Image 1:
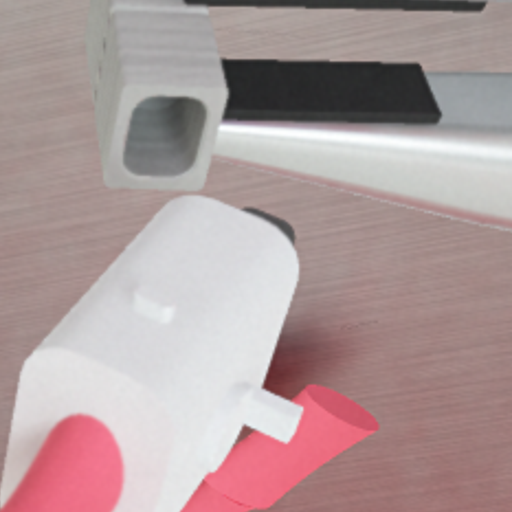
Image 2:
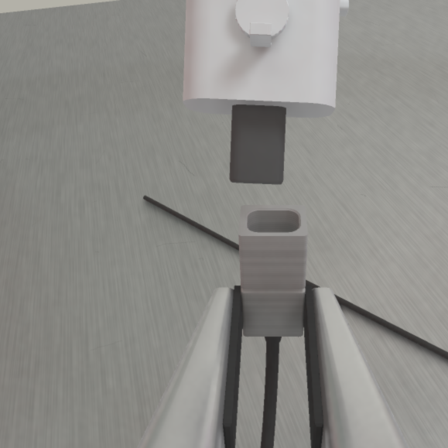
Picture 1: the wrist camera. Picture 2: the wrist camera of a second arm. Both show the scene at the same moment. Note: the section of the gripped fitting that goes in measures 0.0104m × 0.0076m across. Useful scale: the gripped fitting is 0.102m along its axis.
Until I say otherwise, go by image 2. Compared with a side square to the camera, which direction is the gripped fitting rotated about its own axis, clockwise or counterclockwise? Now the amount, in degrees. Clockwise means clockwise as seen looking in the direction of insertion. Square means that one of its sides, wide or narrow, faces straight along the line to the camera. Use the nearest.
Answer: clockwise, 1 degree
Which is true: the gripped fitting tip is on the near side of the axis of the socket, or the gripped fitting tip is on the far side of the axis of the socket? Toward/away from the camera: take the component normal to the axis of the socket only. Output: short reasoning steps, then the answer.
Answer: Image 2: leading end at [256, 183], socket at [273, 219]
Image 1: leading end at [259, 248], socket at [164, 139]
Let g be the gap along the axis, d the offset away from image 2's camera, and s the offset to the right in image 2
s ≈ -3.4 mm
In image 2 it looks 7.2 mm out along the axis: 0.83 g + 0.56 d + 0.01 s = 7.2
In image 1 it looks 8.3 mm across the axis (right is positive): -0.95 d + 0.31 s = 8.3
Solving: g = 15.4 mm, d = -9.8 mm
=> near side
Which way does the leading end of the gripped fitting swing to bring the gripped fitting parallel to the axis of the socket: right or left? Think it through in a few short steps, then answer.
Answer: Leading end at [256, 183]
30 mm back along its center line: [262, 27]
If it were straight, that would be at [253, 23]
The difference has a component of 8.4 px right
At about 5.62 px/mm, that's 8.4 / 5.62 = 1.5 mm
Its back end leans asin(1.5 / 30) = 3° that way, so its leading end points left
=> right
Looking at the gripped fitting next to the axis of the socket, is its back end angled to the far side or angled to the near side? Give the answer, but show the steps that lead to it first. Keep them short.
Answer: If it were straight, the gripped fitting would be seen about 60° from end-on
It's seen about 92° from end-on
Its back end leans 92 - 60 = 32° to the far side, so its leading end points to the near side
=> far side
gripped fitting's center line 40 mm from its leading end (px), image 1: [99, 449]
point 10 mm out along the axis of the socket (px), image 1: [174, 192]
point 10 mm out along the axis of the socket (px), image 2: [273, 181]
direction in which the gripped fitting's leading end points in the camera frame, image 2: [-0.04, 1.00, 0.04]
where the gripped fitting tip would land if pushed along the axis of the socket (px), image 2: [257, 246]
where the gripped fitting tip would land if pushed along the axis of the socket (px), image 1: [239, 164]
